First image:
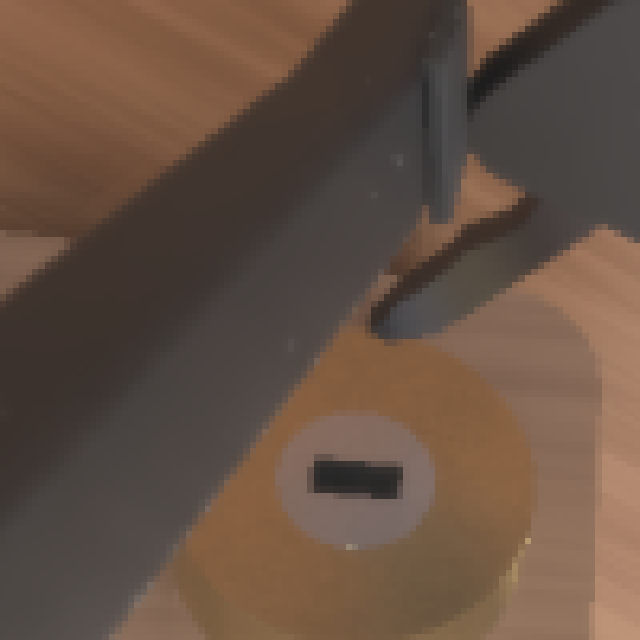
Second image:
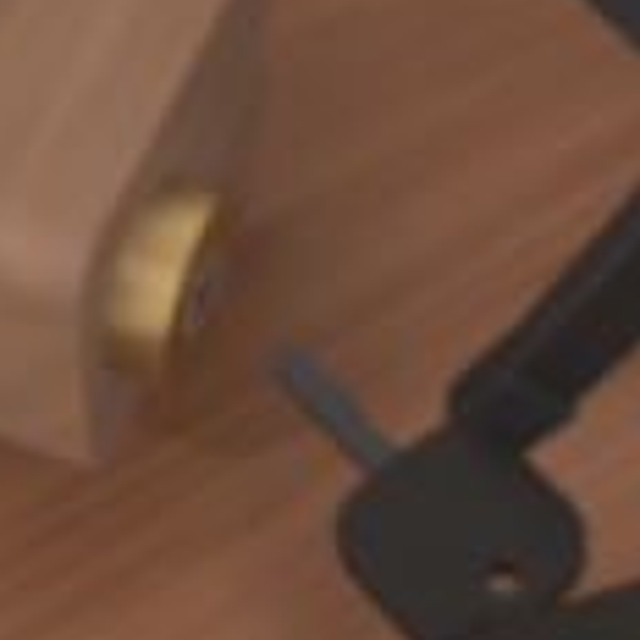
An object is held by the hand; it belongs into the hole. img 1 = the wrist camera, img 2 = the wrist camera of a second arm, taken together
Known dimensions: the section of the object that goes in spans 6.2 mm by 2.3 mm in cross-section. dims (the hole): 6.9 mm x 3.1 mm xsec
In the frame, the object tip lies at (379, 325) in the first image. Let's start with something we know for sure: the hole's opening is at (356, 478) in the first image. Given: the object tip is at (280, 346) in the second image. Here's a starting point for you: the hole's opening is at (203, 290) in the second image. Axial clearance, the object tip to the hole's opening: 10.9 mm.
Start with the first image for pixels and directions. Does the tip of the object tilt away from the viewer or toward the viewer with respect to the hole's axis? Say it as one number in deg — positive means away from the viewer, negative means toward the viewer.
2
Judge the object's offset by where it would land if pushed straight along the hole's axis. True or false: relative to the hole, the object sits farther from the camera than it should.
True
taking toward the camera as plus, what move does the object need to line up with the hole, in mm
+6.8 mm
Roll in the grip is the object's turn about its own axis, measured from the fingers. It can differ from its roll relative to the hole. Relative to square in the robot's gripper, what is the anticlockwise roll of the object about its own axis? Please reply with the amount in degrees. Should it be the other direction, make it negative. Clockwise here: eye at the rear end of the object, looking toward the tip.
2
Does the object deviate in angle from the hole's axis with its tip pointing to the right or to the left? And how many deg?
31 degrees left
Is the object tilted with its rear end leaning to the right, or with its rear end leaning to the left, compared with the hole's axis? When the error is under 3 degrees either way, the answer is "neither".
right
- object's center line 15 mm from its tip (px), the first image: (502, 242)
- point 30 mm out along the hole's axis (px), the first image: (389, 245)
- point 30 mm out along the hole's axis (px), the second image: (420, 361)
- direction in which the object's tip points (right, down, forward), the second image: [-0.60, -0.54, 0.59]
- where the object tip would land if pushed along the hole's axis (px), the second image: (203, 321)
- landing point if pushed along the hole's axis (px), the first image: (368, 404)
